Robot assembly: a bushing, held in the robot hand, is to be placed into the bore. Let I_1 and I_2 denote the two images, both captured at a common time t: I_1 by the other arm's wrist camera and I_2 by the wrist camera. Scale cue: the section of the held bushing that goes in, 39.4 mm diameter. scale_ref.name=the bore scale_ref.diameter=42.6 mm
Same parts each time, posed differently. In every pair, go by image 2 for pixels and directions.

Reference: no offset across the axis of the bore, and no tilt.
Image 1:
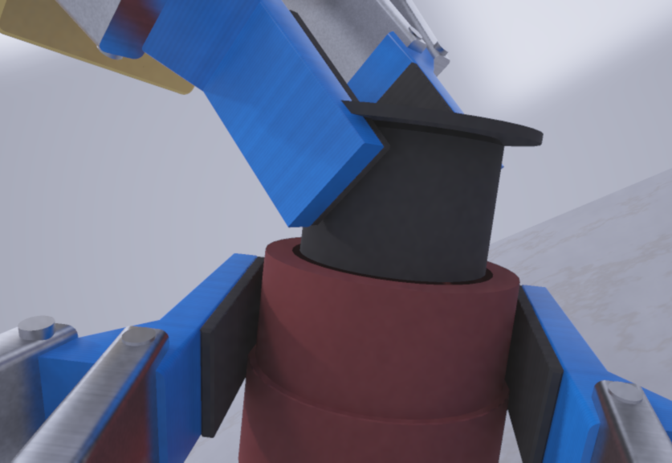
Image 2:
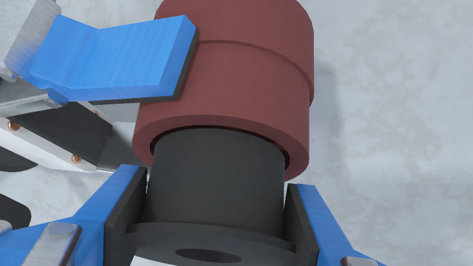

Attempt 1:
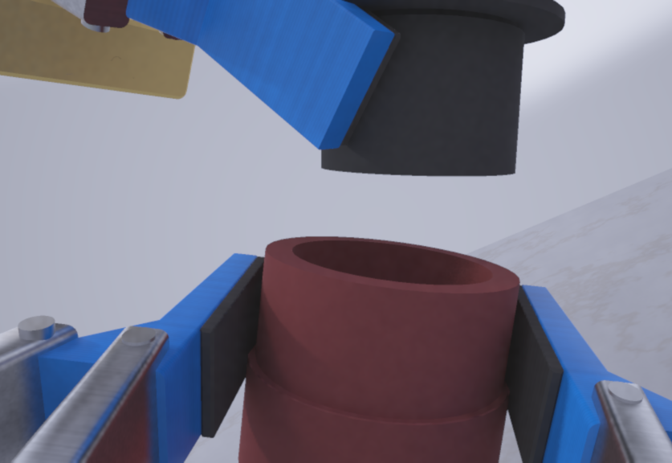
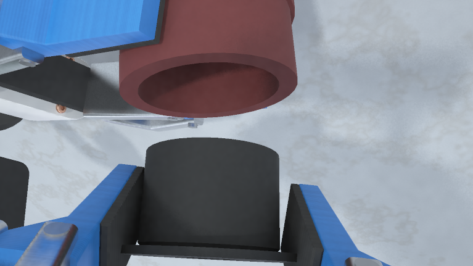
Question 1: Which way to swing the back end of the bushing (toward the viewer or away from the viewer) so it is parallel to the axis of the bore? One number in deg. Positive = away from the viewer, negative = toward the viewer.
+3
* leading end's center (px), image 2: (212, 157)
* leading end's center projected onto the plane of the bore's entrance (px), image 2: (209, 95)
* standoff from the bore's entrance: 19.5 mm

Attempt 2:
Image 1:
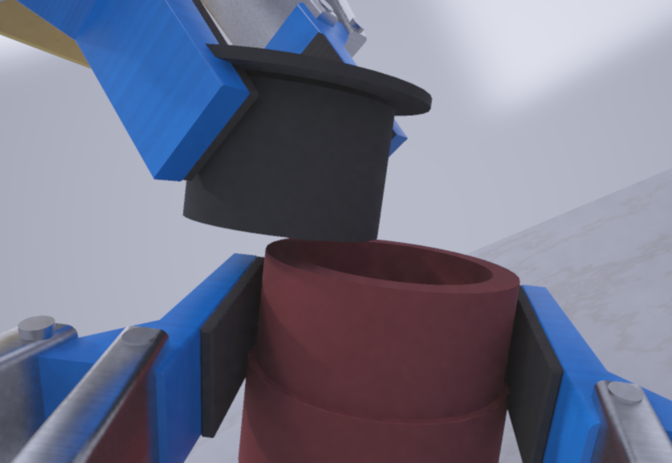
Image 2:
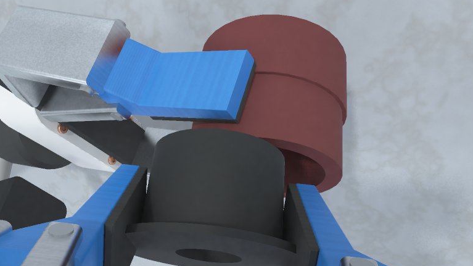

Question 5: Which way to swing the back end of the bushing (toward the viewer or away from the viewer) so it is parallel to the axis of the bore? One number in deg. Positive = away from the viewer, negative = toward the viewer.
0
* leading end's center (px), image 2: (218, 158)
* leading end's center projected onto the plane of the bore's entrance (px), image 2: (221, 143)
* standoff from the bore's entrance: 5.0 mm

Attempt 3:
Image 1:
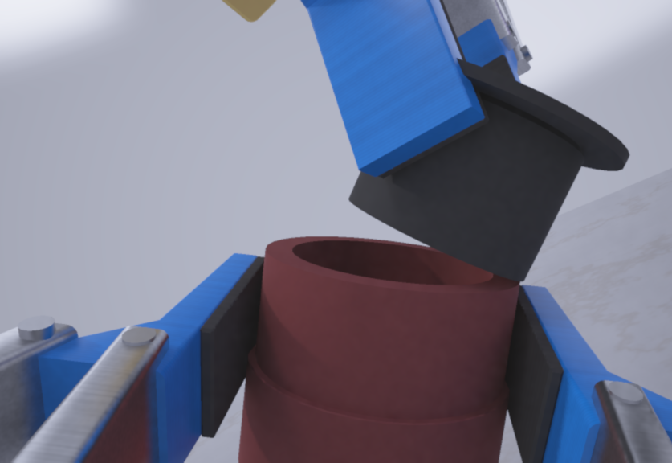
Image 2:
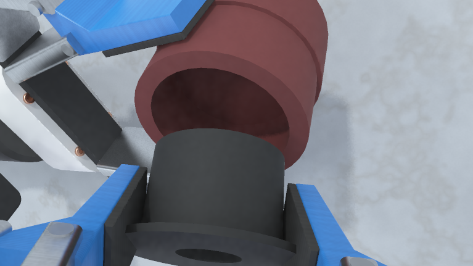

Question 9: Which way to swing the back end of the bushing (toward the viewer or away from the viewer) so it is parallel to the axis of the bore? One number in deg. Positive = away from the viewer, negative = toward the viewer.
-13
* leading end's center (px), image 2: (218, 158)
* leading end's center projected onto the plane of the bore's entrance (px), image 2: (223, 143)
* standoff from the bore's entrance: 6.0 mm

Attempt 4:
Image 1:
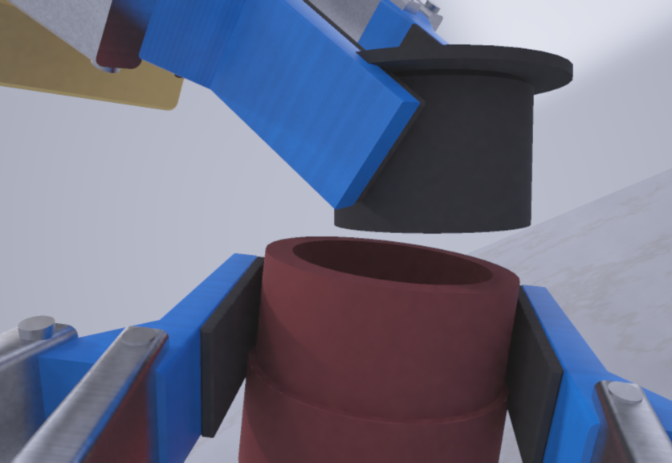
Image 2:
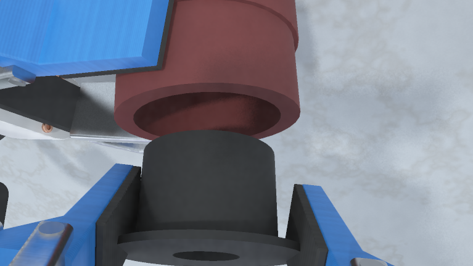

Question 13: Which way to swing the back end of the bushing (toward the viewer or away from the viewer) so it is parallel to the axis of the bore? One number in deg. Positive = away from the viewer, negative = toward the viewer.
+7
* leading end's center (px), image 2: (208, 157)
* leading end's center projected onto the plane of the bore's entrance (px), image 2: (208, 128)
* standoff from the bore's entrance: 9.1 mm

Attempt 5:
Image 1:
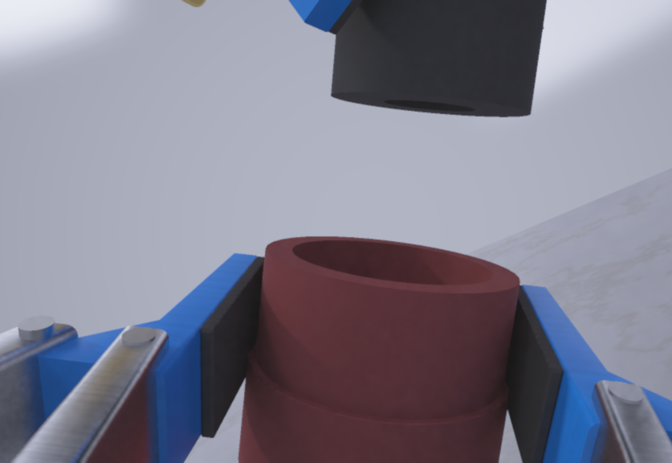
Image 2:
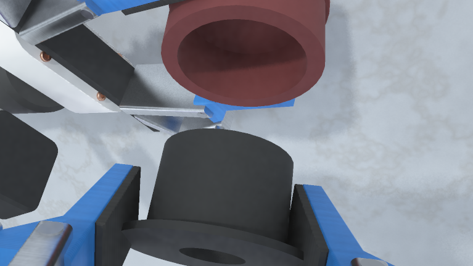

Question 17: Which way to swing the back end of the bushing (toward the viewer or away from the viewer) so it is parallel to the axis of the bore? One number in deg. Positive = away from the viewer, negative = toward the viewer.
0
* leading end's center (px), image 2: (227, 159)
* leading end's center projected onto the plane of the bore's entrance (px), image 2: (237, 72)
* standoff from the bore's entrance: 32.2 mm
